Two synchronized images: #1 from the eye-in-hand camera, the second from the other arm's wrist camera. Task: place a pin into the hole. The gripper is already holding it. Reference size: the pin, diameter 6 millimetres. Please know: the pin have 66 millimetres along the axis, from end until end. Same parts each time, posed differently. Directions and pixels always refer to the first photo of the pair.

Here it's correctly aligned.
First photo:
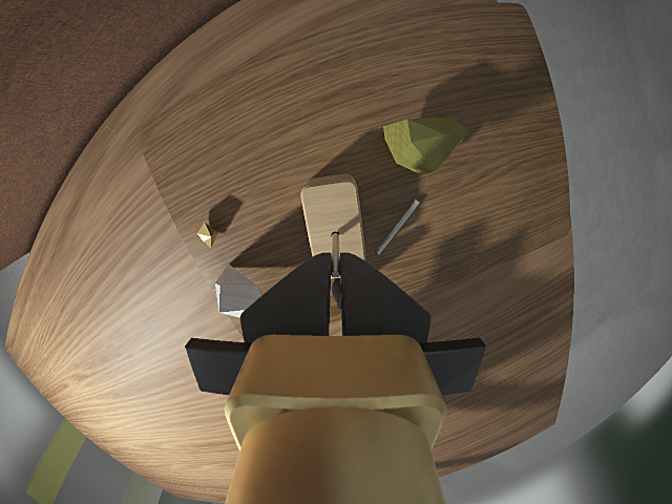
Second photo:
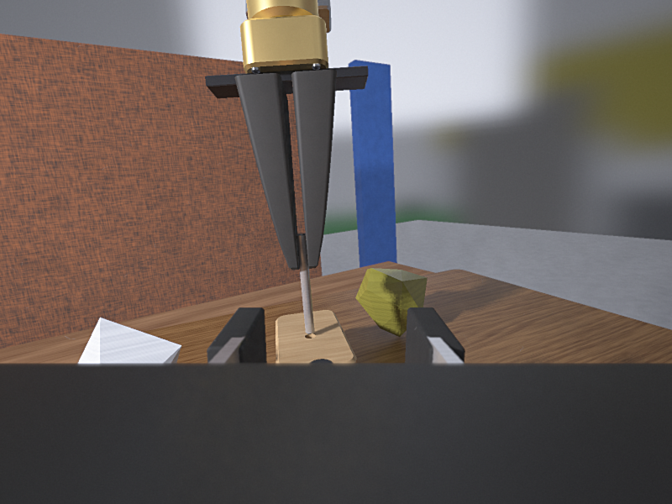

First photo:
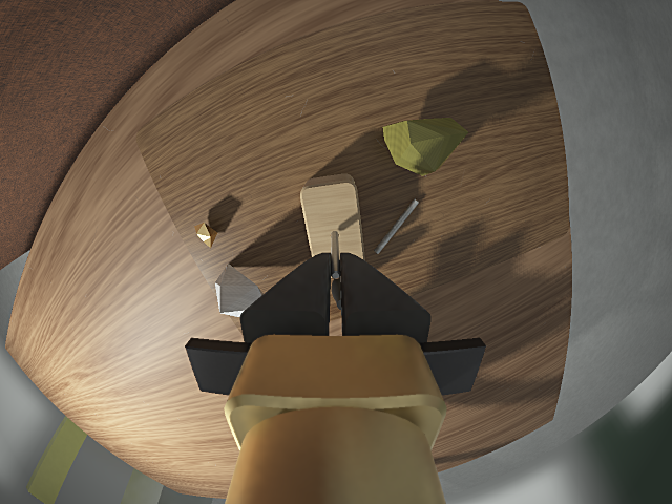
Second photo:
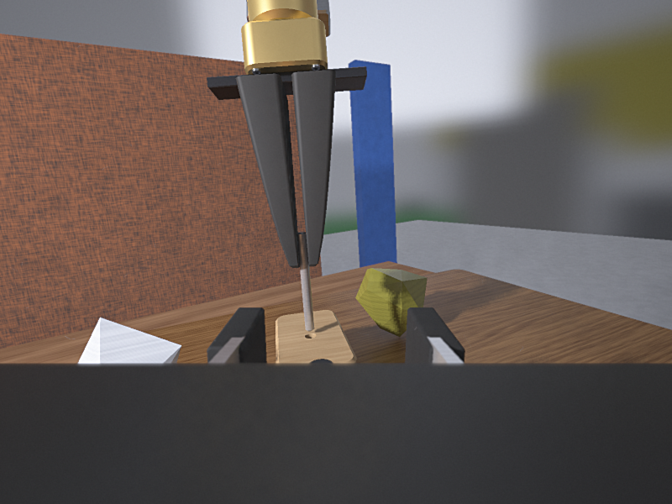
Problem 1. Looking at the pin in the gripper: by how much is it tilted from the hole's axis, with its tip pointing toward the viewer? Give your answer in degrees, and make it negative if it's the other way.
2
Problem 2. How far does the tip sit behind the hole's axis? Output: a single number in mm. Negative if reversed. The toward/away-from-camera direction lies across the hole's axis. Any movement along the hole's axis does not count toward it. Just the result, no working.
-2.8
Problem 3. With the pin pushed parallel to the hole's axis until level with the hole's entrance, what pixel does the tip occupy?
(334, 232)
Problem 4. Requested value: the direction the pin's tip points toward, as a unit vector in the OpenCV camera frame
[-0.01, -0.46, 0.89]
